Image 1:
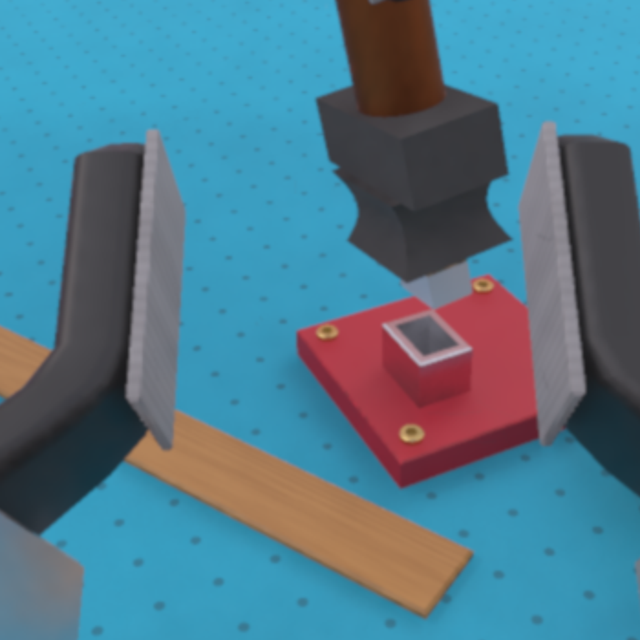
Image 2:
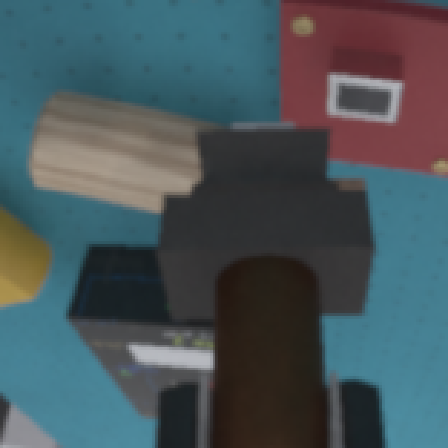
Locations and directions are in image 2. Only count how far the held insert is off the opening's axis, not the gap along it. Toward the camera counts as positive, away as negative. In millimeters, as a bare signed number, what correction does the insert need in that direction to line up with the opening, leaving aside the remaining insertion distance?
-8.3

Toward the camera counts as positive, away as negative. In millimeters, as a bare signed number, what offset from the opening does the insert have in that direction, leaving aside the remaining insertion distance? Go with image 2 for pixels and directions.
8.3

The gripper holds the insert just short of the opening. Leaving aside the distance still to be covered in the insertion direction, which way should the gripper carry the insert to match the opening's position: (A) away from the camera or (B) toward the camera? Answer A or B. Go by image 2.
A

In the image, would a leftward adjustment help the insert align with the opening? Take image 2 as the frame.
No

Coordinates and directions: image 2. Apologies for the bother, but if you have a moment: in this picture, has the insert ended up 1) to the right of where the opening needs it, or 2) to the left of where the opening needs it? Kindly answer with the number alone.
2

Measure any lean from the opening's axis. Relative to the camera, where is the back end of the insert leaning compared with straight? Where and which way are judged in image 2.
Toward the camera

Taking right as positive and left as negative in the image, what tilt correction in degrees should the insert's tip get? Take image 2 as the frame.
9°

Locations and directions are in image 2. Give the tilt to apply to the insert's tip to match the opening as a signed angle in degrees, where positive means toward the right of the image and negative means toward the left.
+9°
